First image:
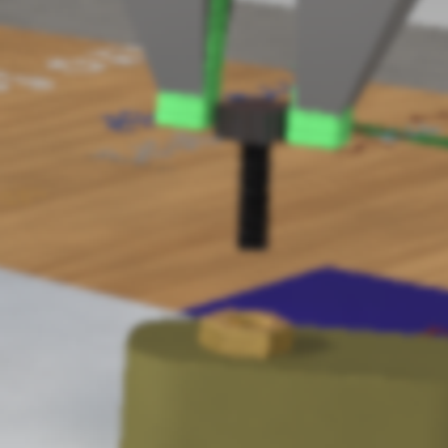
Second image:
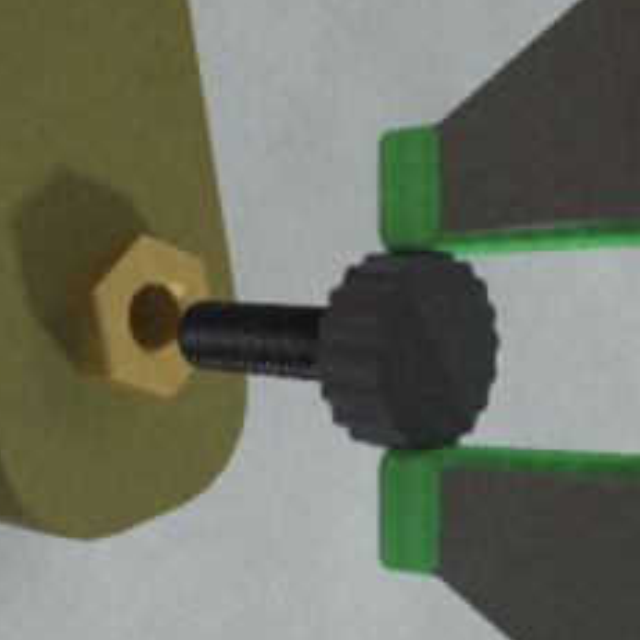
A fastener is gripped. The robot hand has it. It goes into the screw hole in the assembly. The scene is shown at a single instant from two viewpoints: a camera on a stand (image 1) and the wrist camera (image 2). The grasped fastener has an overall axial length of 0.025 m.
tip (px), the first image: x=252, y=248
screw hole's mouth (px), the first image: x=247, y=320
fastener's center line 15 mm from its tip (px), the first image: x=255, y=162
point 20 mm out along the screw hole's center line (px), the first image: x=254, y=206
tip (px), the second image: x=202, y=334
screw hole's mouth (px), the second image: x=159, y=316
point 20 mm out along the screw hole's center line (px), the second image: x=319, y=319
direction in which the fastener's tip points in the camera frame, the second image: [-0.72, -0.06, 0.69]
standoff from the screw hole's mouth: 11.4 mm
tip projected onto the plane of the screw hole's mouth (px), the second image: x=117, y=331
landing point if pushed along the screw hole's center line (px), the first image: x=247, y=313
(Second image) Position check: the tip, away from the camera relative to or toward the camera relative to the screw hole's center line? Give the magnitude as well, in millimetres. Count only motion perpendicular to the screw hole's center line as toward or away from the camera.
5.0 mm toward
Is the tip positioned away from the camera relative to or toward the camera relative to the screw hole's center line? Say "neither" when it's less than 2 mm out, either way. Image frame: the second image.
toward
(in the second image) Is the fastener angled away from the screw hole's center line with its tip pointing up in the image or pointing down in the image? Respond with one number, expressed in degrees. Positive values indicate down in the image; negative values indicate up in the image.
-2
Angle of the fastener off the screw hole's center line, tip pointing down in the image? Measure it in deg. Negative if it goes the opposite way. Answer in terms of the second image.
-2
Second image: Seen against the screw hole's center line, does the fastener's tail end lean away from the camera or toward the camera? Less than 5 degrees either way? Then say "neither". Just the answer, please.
neither
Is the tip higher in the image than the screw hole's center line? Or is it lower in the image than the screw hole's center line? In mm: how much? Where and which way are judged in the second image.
1.5 mm lower
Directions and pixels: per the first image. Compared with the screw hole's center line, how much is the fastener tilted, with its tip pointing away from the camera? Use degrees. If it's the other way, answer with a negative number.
-1
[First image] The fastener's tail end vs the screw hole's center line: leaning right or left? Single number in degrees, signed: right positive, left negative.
-2
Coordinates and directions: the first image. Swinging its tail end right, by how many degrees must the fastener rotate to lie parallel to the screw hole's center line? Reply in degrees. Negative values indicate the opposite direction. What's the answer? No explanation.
+2
